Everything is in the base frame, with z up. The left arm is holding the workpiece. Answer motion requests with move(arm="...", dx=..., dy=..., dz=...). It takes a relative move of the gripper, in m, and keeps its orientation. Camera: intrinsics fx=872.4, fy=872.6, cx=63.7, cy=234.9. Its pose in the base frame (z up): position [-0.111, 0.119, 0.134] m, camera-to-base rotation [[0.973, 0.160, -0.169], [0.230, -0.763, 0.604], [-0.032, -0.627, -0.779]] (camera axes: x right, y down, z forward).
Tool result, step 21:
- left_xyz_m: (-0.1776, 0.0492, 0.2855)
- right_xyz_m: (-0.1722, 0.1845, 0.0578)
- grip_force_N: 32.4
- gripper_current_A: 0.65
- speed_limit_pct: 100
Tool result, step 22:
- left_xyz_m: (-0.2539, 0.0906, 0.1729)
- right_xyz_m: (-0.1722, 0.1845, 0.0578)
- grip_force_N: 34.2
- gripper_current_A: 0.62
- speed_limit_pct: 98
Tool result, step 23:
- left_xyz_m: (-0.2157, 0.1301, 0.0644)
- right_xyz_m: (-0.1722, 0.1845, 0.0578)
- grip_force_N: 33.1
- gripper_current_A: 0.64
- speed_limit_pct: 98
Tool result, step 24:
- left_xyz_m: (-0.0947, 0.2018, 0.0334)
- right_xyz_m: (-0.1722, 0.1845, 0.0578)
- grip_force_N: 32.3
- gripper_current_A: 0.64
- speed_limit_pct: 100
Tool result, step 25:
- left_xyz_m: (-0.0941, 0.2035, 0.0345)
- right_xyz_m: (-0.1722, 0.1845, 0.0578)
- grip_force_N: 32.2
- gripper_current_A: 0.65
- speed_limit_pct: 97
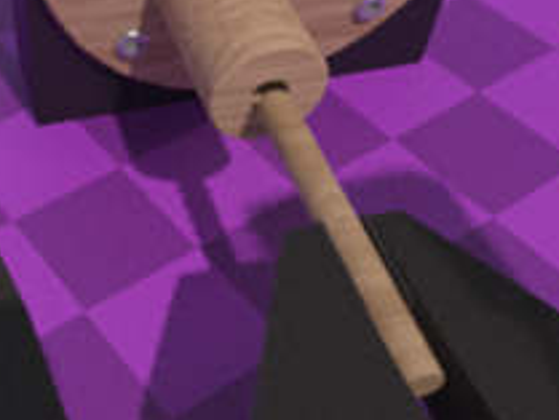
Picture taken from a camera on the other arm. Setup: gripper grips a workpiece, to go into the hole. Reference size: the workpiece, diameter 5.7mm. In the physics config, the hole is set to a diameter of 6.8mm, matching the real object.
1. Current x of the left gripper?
-0.0941 m

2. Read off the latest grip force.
32.2 N

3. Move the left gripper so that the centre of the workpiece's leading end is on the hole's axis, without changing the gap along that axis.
move(arm="left", dx=0.0000, dy=0.0000, dz=0.0000)

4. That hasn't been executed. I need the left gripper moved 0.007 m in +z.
move(arm="left", dx=0.0000, dy=0.0000, dz=0.0070)
